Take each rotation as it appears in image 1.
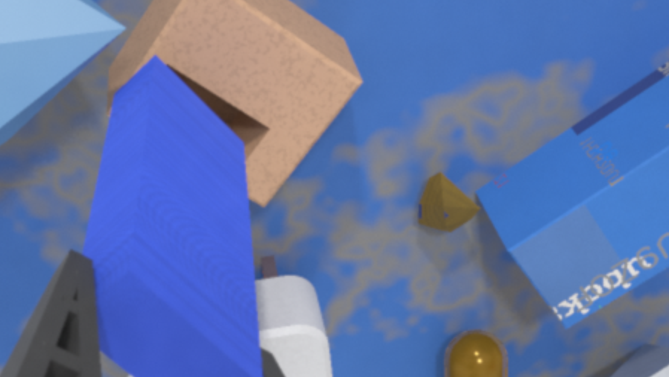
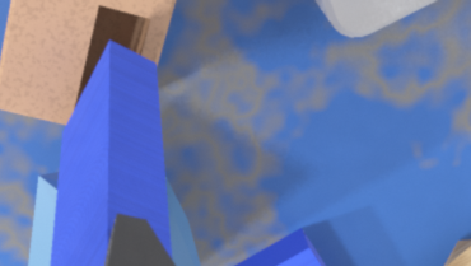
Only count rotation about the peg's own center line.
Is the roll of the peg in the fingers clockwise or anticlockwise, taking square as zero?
Clockwise
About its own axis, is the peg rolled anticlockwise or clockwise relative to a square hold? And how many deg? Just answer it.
Clockwise, 12.0°
